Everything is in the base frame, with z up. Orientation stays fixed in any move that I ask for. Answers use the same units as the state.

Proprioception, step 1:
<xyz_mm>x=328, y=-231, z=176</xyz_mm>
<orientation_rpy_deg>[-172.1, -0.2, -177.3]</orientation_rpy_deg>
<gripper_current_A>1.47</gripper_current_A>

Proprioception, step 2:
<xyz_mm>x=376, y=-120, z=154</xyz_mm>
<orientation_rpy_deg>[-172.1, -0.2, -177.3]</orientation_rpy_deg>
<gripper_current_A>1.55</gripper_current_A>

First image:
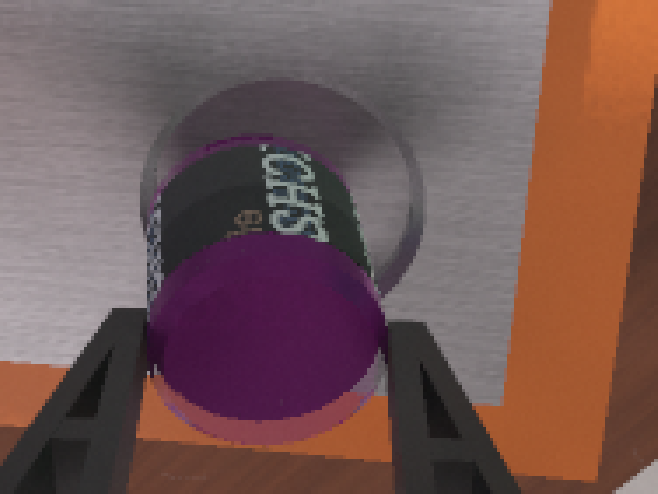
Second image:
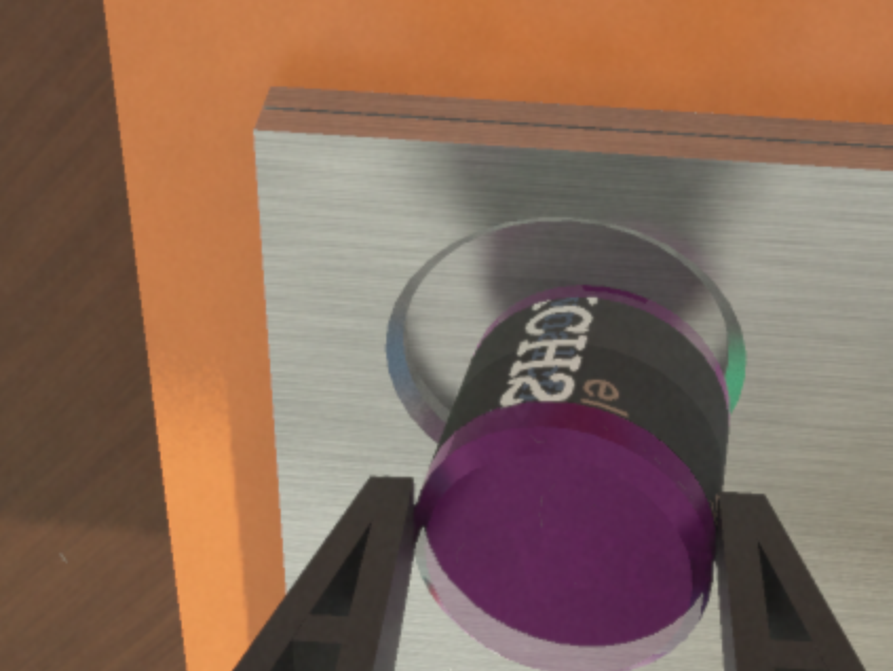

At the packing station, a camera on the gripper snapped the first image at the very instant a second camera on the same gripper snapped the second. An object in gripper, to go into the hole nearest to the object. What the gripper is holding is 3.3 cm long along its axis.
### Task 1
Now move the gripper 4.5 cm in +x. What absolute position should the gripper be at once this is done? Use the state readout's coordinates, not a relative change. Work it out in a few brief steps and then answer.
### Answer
Now at x=376, y=-120, z=154
Move by x=45, y=0, z=0
x: 376 + 45 = 421
y: -120 + 0 = -120
z: 154 + 0 = 154
Answer: x=421, y=-120, z=154
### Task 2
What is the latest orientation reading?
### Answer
[-172.1, -0.2, -177.3]
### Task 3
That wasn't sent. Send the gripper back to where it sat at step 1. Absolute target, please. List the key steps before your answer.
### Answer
Now at x=376, y=-120, z=154
Move by x=-48, y=-111, z=22
x: 376 - 48 = 328
y: -120 - 111 = -231
z: 154 + 22 = 176
Answer: x=328, y=-231, z=176
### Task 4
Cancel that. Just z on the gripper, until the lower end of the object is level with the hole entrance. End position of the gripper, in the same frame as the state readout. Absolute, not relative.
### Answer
x=376, y=-120, z=149
